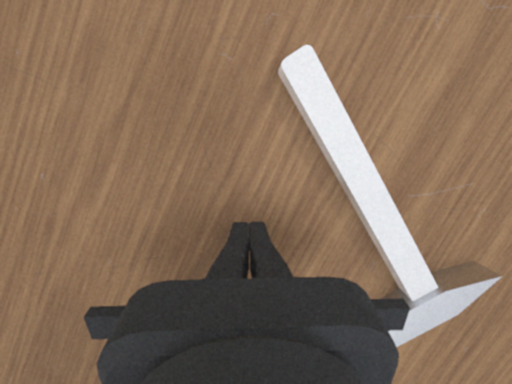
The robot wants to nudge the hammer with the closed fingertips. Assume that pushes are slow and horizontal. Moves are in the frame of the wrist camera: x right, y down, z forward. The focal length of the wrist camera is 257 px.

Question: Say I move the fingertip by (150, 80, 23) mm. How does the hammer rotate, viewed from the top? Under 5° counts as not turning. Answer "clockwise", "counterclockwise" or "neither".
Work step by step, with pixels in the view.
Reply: The push goes from (248, 237) to (460, 343).
In the view, it goes mostly right.
The center of mass is at (415, 289).
The push's line passes below the center of mass.
Pushing right, below the center of mass, turns it counterclockwise.
Answer: counterclockwise

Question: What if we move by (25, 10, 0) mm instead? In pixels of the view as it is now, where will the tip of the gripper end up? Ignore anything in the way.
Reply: (288, 253)

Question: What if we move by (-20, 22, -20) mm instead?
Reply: (211, 284)
